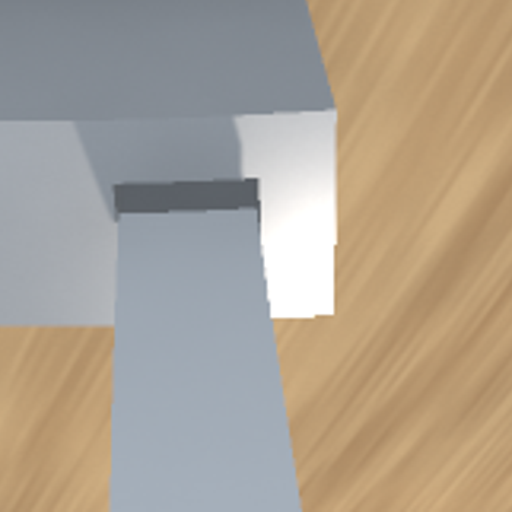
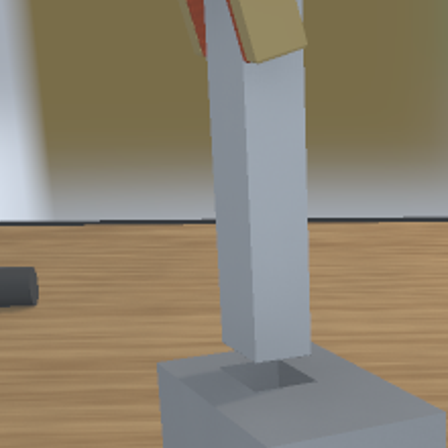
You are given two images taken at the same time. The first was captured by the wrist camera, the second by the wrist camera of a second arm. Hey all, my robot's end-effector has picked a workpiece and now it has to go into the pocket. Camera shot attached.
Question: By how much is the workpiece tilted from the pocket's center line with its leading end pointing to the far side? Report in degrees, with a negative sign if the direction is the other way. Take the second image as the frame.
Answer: 0

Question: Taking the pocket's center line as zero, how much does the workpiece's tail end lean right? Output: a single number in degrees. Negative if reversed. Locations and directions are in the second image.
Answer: 0
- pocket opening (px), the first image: (188, 221)
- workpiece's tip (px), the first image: (190, 245)
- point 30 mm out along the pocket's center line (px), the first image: (195, 354)
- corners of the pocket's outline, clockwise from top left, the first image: (112, 183), (259, 178), (261, 256), (121, 262)
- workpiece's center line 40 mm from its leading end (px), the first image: (201, 443)
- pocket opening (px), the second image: (266, 374)
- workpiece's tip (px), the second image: (265, 349)
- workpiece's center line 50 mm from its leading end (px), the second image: (257, 128)
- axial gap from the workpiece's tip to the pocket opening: 6.1 mm
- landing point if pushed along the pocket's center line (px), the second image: (266, 374)
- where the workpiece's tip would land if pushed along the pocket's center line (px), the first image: (188, 221)
